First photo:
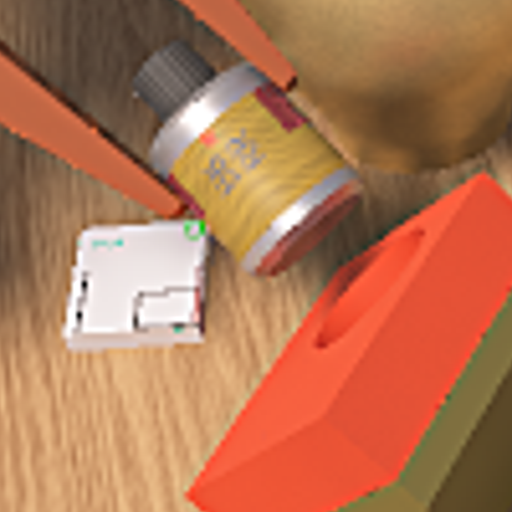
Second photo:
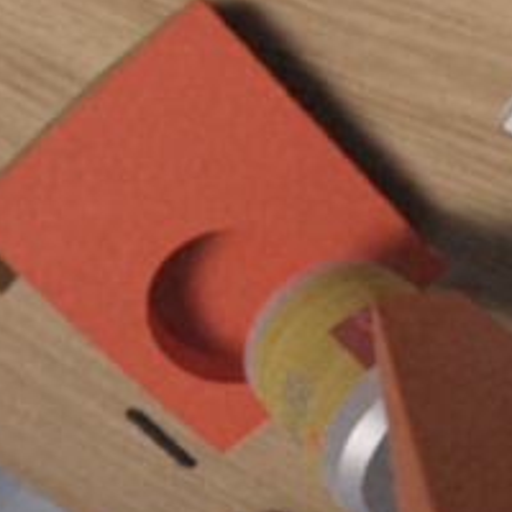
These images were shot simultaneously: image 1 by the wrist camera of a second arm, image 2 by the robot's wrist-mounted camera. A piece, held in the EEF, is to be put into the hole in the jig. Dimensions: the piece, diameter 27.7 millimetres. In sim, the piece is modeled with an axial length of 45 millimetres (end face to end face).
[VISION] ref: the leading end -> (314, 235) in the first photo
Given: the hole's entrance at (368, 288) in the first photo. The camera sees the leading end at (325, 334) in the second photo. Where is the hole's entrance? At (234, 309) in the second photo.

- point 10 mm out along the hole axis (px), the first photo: (328, 252)
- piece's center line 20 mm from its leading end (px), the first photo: (244, 157)
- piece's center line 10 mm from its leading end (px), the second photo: (357, 366)
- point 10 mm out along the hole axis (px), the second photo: (238, 337)
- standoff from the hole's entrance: 11.9 mm
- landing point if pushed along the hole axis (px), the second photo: (313, 302)
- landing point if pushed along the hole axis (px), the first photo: (360, 277)
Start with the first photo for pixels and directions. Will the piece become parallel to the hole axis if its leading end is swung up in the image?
yes
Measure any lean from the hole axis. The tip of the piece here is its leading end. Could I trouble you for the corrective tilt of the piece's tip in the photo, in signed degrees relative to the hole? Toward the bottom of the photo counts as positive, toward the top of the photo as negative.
-5°
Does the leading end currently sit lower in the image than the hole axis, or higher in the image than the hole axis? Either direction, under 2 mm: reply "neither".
neither
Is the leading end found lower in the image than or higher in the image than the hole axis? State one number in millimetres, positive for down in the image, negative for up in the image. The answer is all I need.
-0.5
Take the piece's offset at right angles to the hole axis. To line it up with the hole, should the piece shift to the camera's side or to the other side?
the camera's side
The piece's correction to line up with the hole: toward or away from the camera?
Toward
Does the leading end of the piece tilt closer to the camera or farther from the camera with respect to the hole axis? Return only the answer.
closer
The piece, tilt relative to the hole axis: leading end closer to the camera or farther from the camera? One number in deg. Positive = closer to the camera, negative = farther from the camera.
17
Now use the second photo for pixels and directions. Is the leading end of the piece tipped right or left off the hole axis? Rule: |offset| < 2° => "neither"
left
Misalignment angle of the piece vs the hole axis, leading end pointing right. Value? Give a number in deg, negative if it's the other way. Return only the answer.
-16
